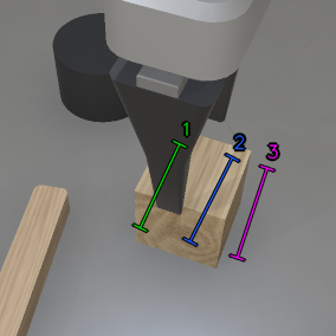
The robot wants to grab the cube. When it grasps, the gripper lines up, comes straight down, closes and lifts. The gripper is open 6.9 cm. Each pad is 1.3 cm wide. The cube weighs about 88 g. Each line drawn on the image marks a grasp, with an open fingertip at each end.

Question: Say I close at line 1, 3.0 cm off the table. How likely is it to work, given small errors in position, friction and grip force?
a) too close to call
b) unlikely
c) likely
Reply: c
